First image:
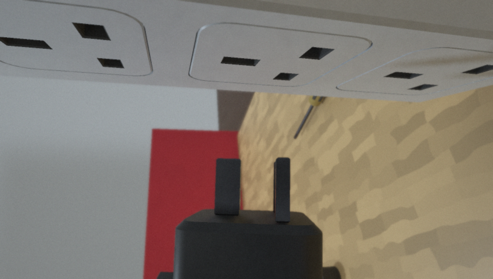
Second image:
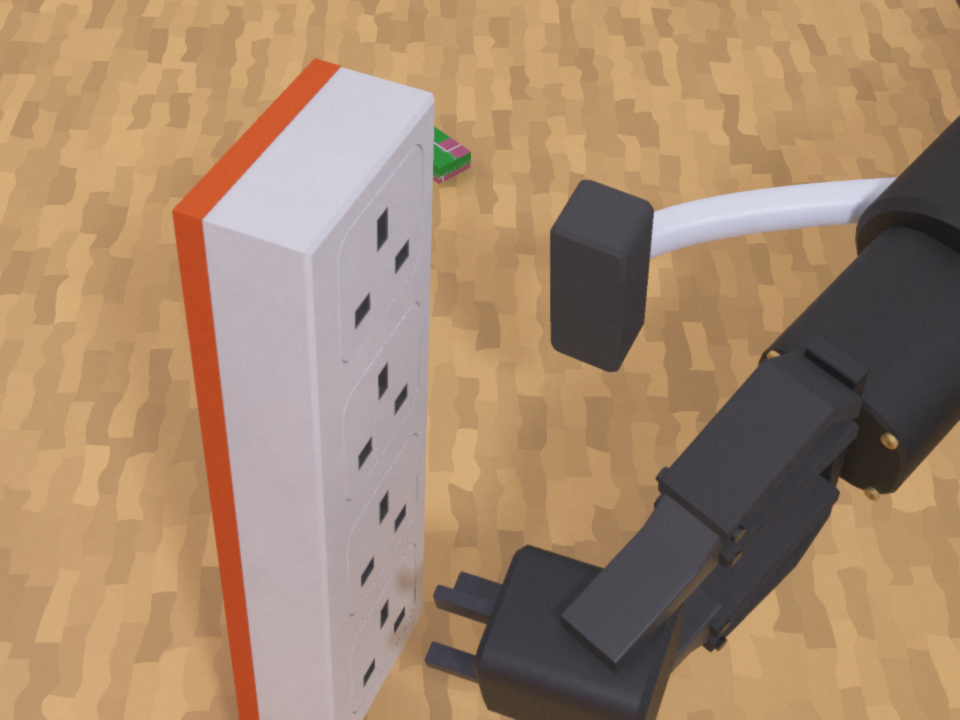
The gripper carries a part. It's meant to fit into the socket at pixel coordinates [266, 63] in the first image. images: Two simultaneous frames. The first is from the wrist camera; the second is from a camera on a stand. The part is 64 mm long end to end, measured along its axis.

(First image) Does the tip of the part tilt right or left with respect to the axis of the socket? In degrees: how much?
1° right
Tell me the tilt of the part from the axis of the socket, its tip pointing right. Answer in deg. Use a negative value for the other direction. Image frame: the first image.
1
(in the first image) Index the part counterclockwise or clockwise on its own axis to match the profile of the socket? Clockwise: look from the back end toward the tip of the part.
clockwise
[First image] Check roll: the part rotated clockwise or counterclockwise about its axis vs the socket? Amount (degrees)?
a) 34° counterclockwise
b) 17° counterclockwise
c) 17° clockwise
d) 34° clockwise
b
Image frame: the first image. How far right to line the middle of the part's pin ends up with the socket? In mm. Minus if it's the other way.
4.2
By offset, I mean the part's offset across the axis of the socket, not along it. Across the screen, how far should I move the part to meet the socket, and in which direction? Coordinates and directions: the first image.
4.2 mm to the right
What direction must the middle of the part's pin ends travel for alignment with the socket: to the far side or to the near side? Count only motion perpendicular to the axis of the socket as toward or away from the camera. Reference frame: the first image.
near side
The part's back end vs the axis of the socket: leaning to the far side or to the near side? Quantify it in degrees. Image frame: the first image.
2° to the near side
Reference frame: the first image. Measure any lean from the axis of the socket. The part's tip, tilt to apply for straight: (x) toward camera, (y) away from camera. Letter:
x
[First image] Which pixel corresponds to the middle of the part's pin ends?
(251, 159)
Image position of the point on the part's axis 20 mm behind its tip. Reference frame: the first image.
(250, 221)
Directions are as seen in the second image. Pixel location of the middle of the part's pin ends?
(439, 605)
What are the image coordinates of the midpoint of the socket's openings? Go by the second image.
(384, 524)
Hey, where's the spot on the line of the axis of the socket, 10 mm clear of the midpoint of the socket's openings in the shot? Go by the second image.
(415, 535)
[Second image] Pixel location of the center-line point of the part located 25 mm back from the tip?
(524, 633)
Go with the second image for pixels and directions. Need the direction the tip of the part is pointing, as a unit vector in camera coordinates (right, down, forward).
[-0.93, -0.27, 0.25]
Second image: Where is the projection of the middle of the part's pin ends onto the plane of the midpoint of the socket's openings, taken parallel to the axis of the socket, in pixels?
(354, 573)
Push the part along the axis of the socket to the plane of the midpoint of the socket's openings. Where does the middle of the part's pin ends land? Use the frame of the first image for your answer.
(252, 81)
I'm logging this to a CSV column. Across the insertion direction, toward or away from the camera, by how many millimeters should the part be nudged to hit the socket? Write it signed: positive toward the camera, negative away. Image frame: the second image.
-10.1
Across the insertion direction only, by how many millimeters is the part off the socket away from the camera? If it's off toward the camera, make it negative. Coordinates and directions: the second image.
-10.1 mm
